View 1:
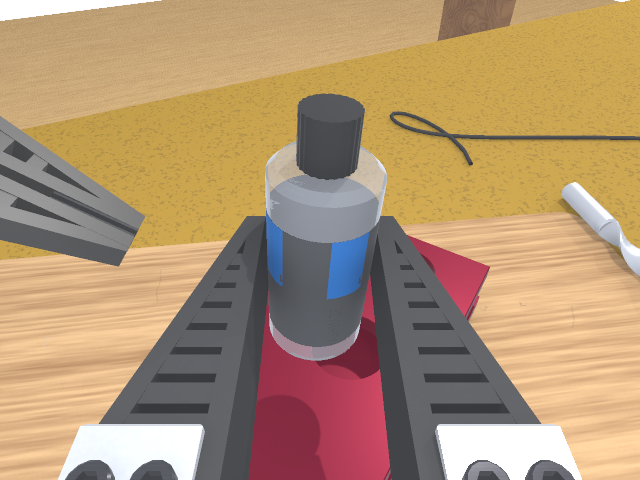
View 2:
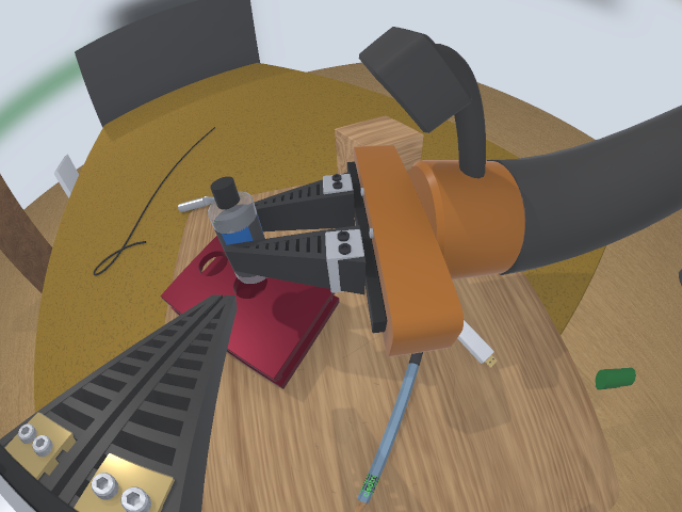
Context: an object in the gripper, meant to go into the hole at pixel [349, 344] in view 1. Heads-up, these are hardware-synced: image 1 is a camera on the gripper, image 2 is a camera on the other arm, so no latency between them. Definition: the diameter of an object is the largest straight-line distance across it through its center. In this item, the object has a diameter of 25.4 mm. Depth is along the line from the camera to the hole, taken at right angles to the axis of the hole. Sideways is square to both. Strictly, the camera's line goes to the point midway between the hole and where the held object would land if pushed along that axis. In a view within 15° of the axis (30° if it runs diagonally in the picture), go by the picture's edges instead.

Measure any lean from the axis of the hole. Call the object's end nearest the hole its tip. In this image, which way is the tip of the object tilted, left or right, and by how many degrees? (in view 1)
Left, 3 degrees
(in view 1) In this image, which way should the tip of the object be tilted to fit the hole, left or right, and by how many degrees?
Right, 3 degrees
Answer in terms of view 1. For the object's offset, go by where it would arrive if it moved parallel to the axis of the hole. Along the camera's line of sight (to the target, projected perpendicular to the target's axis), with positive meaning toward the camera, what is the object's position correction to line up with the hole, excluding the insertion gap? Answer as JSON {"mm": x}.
{"mm": -15.6}
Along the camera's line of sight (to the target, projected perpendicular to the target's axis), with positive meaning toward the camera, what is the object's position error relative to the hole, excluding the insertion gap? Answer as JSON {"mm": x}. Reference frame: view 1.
{"mm": 15.6}
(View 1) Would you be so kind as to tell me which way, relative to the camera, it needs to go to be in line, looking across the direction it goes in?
Away from the camera
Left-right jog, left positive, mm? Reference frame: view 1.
-11.4 mm
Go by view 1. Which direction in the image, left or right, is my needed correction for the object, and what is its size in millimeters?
Right, 11.4 mm
